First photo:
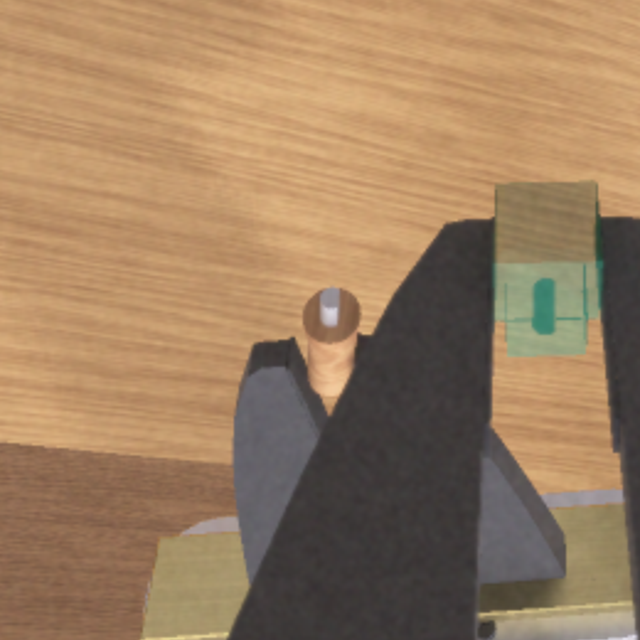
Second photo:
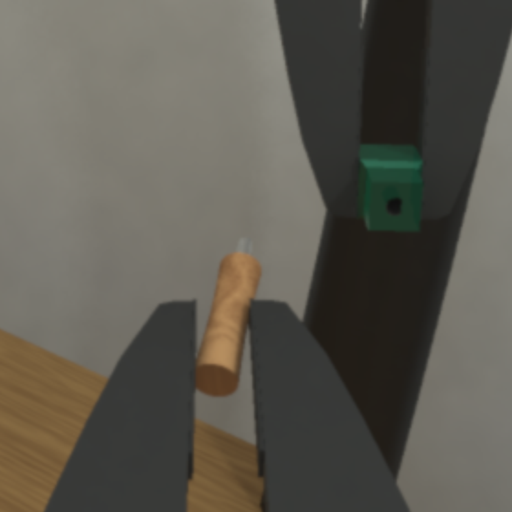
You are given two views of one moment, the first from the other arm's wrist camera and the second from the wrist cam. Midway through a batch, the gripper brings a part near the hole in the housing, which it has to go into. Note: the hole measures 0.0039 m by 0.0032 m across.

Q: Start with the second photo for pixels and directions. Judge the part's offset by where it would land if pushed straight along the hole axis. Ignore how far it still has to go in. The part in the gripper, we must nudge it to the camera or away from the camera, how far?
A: To the camera, 2 mm.
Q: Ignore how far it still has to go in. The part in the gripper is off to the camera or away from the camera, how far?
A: Away from the camera, 2 mm.
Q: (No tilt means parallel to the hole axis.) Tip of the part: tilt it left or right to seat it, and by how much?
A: Left by 10°
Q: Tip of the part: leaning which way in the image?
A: Right
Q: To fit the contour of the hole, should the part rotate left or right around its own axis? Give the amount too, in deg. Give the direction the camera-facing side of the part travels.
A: Unclear from this view: somewhere between 15° left and 14° right. I'd look again from closer, or from another side.
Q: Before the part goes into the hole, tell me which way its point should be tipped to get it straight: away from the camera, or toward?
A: Away
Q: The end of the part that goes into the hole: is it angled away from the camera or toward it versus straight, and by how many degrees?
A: Toward the camera, 17°
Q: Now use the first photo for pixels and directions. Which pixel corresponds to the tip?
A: (331, 297)
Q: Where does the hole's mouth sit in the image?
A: (545, 323)
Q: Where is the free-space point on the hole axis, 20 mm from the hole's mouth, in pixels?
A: (544, 400)
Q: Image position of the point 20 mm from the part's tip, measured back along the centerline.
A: (332, 339)
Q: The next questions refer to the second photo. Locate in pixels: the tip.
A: (246, 243)
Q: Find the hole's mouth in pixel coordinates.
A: (395, 206)
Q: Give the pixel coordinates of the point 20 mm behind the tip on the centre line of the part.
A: (231, 310)
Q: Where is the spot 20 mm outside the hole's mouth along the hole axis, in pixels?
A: (409, 243)
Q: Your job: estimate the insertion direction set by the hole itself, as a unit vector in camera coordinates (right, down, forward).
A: [-0.02, -0.28, 0.96]
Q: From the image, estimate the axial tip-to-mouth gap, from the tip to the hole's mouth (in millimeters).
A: 3
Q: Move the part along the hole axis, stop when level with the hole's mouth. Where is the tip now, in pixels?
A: (247, 237)
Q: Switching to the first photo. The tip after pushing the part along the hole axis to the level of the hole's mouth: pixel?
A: (329, 284)
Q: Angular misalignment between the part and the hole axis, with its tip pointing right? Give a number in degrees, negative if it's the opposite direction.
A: 5
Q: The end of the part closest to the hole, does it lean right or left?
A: It leans right.
